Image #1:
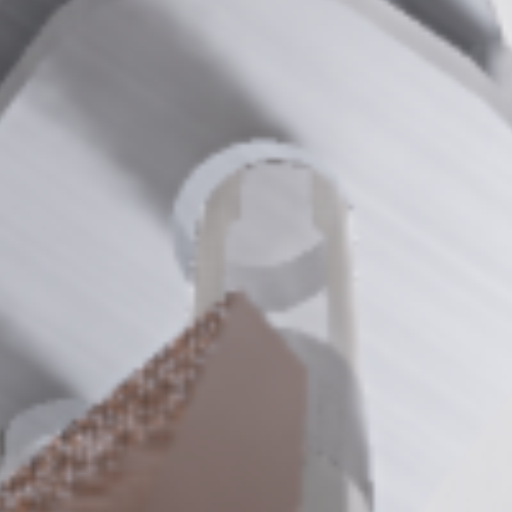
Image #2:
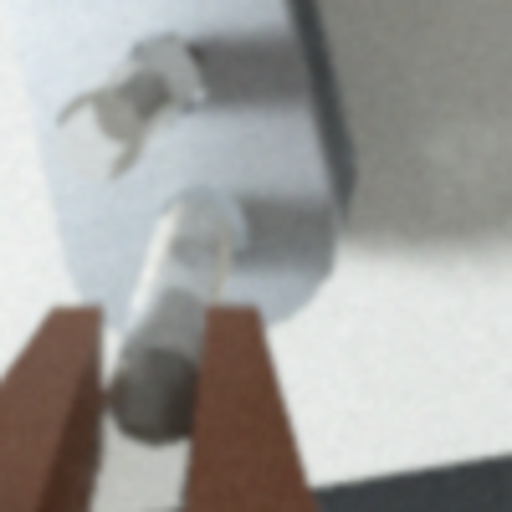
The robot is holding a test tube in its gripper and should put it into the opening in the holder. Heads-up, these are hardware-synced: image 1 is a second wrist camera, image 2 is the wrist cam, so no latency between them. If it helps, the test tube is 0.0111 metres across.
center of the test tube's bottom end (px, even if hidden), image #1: (275, 233)
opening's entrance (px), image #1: (261, 227)
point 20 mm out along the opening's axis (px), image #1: (270, 358)
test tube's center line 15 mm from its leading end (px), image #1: (274, 305)
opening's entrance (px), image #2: (202, 228)
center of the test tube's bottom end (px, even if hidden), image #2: (196, 233)
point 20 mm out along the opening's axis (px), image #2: (174, 272)
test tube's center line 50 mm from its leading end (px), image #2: (159, 386)
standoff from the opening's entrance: 0.7 mm
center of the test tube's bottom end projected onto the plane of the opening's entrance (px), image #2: (197, 232)
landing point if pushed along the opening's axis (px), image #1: (274, 229)

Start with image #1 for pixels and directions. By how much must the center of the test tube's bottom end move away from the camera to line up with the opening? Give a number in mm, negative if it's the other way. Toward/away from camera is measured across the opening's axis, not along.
-0.2

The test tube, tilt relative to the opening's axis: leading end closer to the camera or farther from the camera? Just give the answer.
farther

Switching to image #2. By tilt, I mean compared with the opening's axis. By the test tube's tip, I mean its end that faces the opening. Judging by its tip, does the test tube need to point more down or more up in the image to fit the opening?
down
